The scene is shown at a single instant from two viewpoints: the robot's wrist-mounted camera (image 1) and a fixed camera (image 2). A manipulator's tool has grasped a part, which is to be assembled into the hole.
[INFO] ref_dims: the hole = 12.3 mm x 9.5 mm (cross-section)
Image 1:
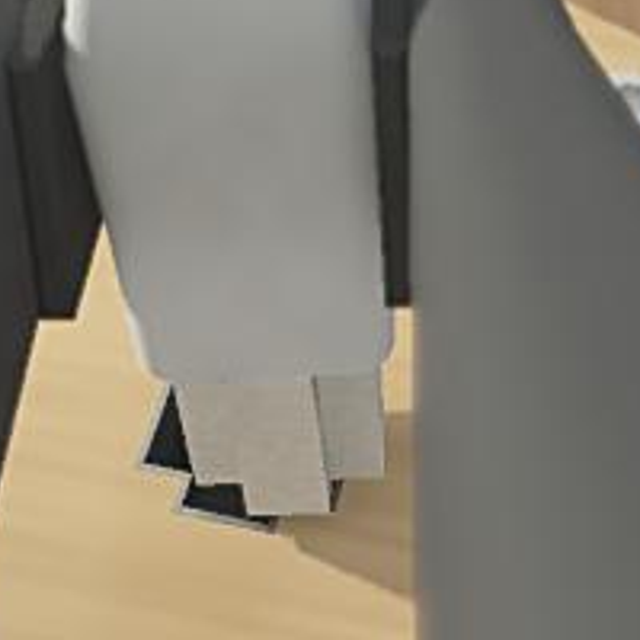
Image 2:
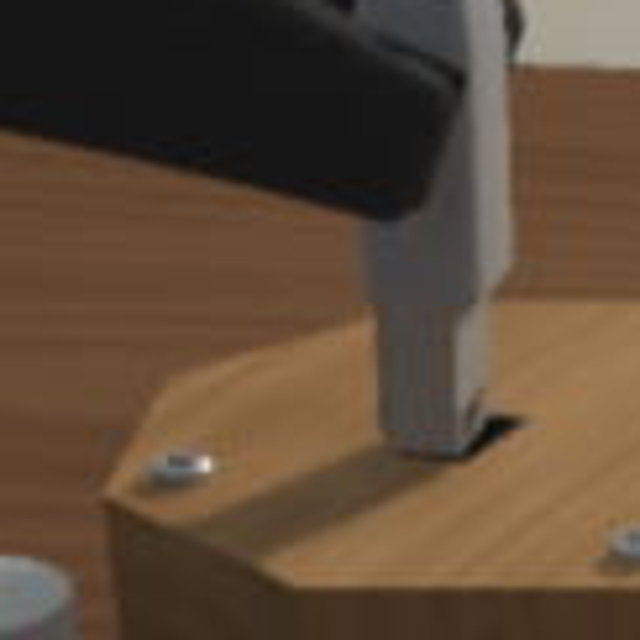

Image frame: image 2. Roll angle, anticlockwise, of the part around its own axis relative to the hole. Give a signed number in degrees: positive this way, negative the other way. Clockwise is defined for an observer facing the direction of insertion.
14.8
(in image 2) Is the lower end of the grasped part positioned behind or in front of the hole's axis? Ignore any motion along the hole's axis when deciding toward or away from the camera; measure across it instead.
In front
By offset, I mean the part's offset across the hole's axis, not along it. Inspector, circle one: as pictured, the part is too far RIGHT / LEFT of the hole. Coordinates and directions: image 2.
Left
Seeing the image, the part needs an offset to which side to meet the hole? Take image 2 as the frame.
The right
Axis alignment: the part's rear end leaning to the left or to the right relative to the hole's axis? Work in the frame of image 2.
Right
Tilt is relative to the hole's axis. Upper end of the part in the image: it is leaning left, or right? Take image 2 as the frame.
right
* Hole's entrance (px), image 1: (252, 431)
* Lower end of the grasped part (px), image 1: (291, 435)
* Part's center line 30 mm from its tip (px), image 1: (242, 124)
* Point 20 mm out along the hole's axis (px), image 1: (217, 252)
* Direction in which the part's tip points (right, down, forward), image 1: [0.05, 0.75, 0.66]
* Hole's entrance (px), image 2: (462, 436)
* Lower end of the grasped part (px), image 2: (442, 433)
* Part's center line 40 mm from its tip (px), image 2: (427, 25)
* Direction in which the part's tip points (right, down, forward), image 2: [-0.04, 0.88, 0.47]
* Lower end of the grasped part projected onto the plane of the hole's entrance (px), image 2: (443, 445)
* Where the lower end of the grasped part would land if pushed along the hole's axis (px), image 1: (293, 445)
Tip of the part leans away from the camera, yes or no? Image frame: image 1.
No
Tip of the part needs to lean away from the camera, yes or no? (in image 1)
Yes
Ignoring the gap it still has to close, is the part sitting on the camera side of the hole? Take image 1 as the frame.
Yes
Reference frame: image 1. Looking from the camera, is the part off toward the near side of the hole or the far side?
Near side
